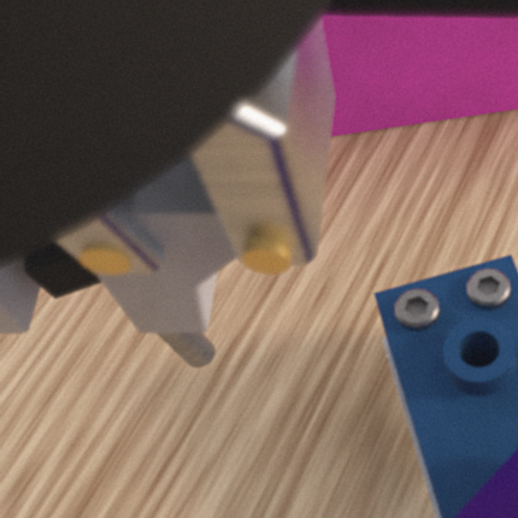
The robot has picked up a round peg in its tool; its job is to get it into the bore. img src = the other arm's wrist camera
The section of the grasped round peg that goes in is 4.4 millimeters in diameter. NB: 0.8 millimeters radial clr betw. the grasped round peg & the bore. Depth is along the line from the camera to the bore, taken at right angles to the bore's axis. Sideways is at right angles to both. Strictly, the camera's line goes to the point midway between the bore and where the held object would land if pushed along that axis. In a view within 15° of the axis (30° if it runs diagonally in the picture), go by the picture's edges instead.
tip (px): [200, 354]
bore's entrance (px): [479, 349]
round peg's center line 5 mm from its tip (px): [184, 338]
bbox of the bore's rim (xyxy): [458, 331, 499, 367]
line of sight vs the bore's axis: 27°
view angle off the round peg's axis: 37°
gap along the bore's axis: 0.5 mm
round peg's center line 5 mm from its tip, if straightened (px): [189, 337]
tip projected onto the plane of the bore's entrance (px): [201, 355]
